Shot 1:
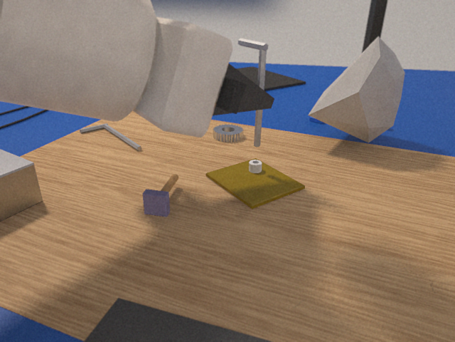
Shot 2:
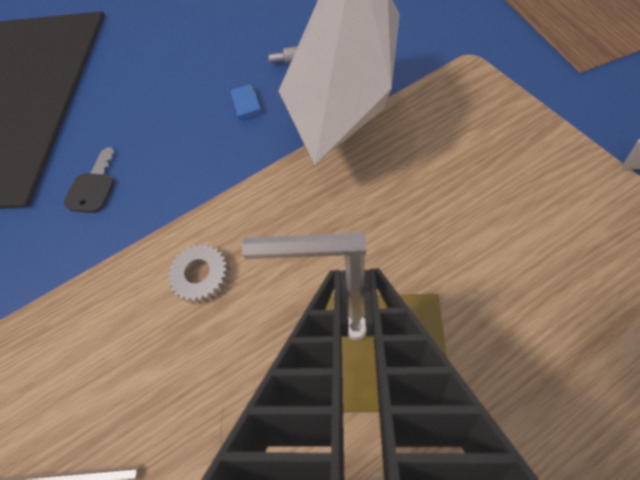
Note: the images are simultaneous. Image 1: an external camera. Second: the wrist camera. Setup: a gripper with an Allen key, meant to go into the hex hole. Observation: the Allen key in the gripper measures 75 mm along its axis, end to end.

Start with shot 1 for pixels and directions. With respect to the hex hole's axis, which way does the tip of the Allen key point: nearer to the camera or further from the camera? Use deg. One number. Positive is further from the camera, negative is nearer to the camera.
0.1

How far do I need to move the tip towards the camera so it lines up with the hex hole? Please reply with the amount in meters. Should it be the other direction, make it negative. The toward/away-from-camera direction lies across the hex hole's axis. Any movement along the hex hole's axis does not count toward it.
0.0001
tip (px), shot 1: [256, 145]
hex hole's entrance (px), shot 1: [255, 162]
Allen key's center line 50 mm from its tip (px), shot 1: [261, 79]
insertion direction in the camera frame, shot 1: [-0.02, 0.89, 0.45]
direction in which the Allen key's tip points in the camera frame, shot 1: [-0.02, 0.89, 0.46]
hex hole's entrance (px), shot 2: [355, 325]
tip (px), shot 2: [355, 317]
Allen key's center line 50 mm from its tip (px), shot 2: [355, 276]
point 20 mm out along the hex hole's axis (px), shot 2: [355, 314]
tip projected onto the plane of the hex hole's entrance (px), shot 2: [356, 325]
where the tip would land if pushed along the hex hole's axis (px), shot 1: [256, 162]
